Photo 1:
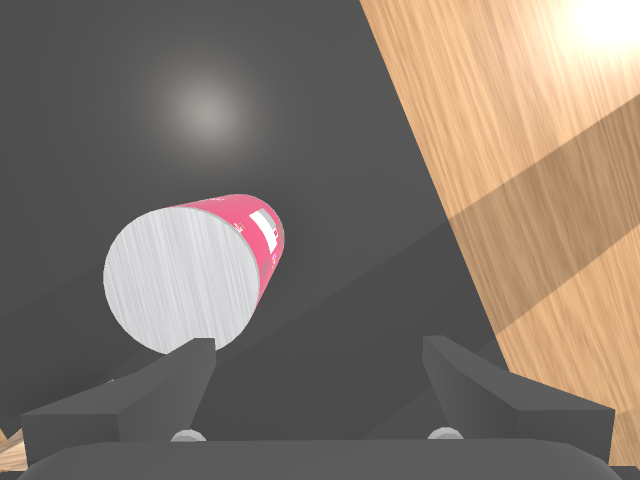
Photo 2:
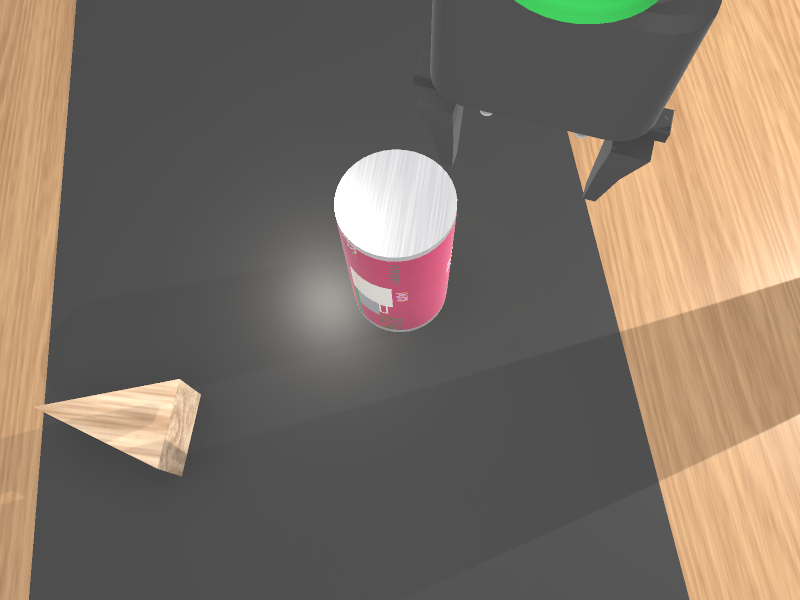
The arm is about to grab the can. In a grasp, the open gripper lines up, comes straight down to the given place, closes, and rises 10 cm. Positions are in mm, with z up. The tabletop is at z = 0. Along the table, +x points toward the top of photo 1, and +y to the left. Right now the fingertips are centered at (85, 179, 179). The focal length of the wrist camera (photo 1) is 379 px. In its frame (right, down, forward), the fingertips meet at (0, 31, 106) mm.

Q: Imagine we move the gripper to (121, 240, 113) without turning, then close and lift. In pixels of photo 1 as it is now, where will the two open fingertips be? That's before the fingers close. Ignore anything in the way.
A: (111, 203) and (244, 201)

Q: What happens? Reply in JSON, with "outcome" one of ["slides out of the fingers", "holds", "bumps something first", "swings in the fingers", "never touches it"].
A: {"outcome": "slides out of the fingers"}

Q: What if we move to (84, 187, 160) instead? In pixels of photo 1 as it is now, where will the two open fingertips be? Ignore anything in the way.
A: (204, 326) and (380, 324)

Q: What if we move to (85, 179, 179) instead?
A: (215, 350) and (422, 348)
